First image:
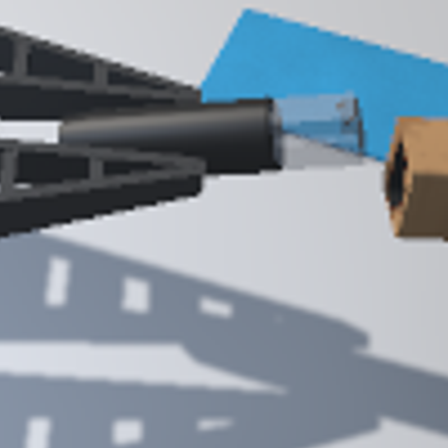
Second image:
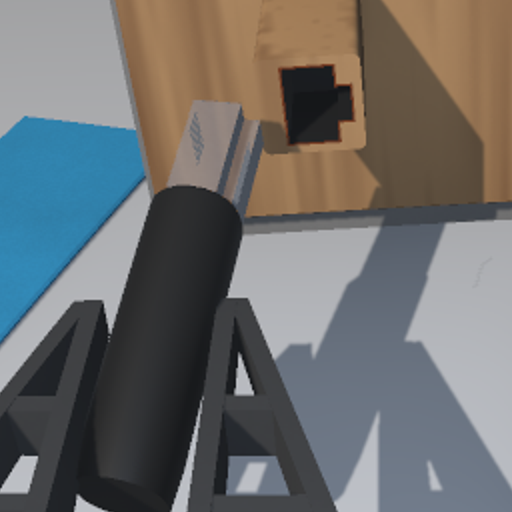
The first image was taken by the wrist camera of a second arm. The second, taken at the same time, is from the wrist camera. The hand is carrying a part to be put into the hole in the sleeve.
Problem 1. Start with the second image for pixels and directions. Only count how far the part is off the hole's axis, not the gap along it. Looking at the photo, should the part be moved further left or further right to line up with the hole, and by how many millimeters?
Further right, 11.7 mm

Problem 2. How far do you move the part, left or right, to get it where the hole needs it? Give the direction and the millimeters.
11.7 mm right

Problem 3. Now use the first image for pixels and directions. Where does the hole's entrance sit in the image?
(396, 176)

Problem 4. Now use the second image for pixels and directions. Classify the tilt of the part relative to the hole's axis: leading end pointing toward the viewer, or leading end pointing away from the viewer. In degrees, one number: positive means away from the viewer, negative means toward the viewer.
-21

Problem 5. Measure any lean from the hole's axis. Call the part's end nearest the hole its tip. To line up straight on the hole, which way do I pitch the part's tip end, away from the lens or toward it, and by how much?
Away from the lens, 21°

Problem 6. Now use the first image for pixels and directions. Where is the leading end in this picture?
(360, 129)

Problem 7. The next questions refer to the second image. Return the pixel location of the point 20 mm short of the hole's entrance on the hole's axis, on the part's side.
(306, 184)

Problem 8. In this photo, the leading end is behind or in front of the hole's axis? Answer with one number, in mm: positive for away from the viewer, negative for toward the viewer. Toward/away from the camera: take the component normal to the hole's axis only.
+2.5

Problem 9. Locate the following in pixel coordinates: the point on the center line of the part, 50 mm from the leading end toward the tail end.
(131, 459)

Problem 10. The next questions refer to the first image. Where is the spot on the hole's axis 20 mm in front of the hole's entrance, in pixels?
(279, 170)

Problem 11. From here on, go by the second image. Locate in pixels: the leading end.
(223, 127)

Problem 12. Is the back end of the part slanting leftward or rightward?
It slants leftward.

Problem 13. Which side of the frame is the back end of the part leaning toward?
Left

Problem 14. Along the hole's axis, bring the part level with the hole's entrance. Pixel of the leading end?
(226, 111)

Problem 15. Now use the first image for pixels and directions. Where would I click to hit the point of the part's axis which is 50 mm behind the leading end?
(94, 146)

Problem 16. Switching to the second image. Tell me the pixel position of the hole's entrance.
(310, 105)

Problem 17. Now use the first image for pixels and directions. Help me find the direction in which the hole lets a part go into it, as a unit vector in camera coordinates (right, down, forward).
[1.00, 0.06, 0.04]

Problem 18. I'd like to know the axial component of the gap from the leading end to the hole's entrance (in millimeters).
4.4 mm

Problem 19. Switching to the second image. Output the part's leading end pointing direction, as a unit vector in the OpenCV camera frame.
[0.16, -0.86, 0.47]

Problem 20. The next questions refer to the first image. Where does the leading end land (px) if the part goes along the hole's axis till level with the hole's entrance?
(385, 130)

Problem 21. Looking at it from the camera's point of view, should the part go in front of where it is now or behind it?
front

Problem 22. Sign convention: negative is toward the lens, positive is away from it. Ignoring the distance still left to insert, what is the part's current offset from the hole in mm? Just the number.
9.0

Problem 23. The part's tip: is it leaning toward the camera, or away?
toward

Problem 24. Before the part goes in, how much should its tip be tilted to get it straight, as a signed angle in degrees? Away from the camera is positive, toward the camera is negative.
+21°
